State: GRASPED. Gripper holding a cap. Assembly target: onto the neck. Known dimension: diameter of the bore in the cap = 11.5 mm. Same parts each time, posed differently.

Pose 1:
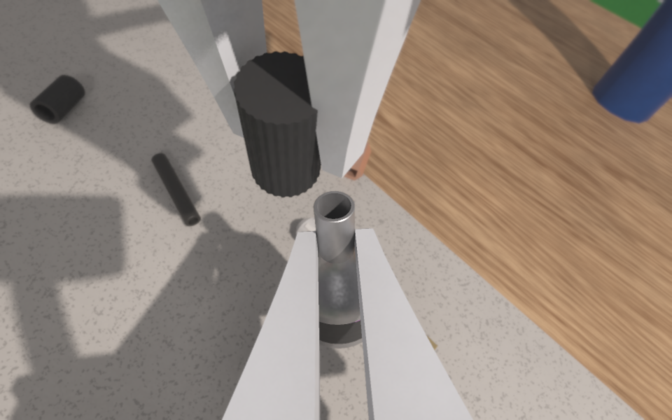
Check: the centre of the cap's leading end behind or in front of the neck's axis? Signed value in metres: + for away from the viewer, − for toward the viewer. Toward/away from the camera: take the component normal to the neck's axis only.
0.0055
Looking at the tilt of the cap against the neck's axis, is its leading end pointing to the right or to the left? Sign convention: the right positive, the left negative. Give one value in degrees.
-5
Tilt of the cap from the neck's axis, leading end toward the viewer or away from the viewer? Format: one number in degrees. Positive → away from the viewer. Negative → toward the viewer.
16
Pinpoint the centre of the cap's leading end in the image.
(285, 166)
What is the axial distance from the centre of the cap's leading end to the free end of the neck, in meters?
0.0101

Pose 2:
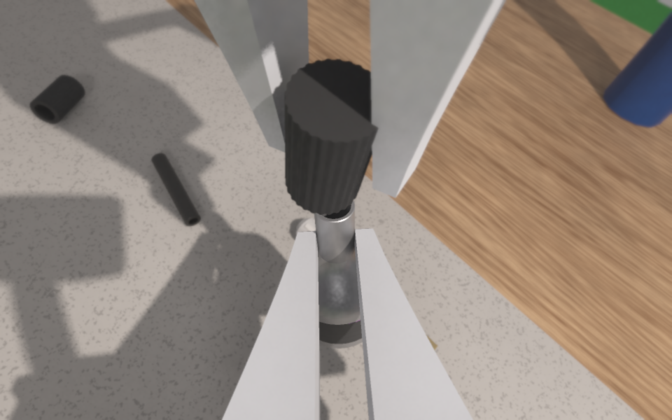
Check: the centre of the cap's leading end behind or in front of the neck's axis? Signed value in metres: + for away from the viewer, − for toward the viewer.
-0.0034
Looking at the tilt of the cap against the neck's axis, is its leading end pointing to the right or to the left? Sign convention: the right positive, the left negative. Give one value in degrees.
-7
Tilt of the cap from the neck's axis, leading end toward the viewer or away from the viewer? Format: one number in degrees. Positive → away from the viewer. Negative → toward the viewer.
17
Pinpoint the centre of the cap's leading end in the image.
(322, 180)
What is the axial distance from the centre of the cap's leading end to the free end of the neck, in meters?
0.0128

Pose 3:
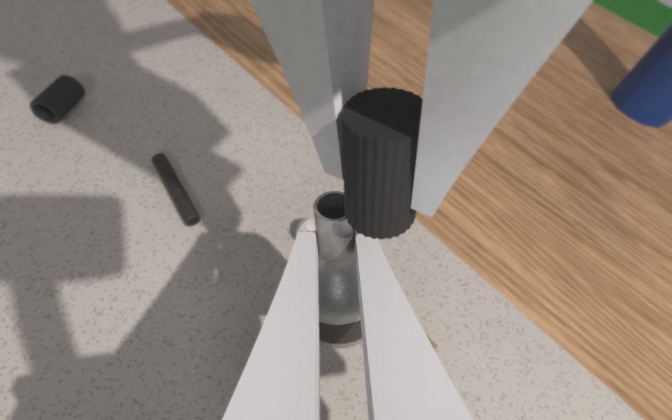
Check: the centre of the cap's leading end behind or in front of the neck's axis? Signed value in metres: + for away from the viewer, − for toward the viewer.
-0.0047
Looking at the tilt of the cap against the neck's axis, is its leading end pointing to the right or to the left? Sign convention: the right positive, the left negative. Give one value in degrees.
1
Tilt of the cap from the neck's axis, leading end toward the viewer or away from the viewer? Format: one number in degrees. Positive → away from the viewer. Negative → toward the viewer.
-1
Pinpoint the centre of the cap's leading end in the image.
(380, 211)
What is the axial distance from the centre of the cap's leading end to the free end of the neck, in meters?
0.0037

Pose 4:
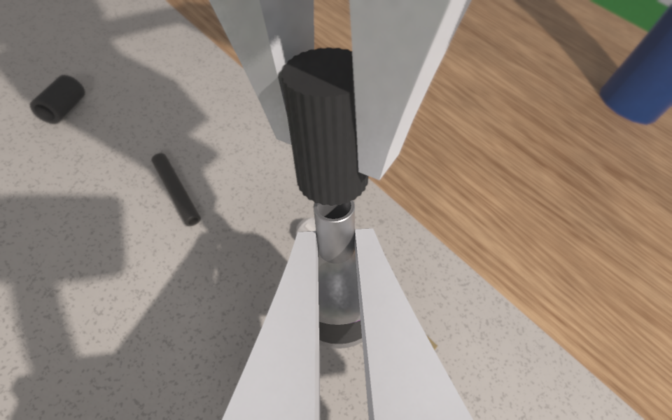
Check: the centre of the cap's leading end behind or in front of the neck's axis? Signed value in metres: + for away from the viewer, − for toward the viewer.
0.0000
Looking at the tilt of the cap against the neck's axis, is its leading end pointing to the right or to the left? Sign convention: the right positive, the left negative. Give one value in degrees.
0
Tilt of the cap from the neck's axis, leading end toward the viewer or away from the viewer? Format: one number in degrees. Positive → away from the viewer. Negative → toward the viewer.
0
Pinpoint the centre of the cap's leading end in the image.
(332, 178)
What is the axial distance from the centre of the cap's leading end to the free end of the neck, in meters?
0.0097

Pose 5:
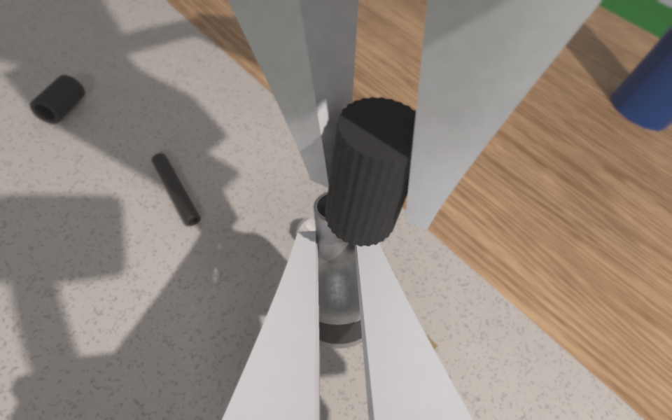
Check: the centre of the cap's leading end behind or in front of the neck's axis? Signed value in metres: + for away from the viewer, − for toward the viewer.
-0.0063
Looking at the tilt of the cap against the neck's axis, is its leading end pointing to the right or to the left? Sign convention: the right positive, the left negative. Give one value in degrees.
-8
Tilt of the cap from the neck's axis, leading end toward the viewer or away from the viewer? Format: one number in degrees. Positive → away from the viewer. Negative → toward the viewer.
4
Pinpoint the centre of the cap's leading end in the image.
(360, 216)
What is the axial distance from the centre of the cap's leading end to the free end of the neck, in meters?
0.0034
